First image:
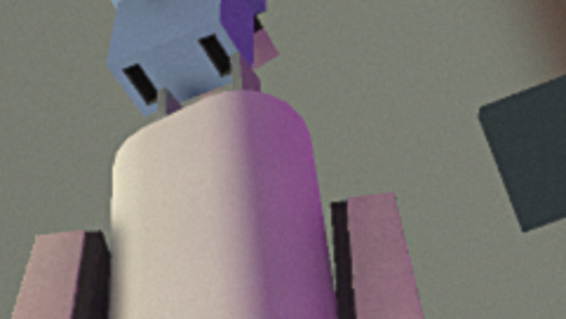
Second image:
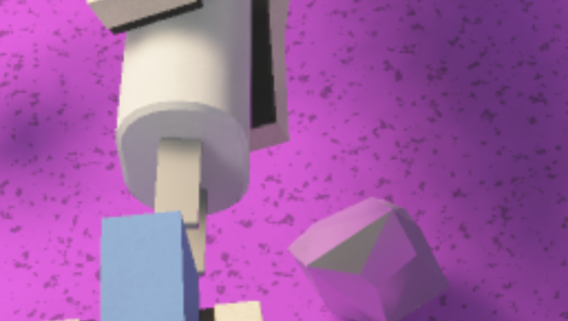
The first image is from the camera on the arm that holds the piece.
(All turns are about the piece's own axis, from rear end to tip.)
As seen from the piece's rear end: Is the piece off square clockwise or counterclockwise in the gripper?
counterclockwise
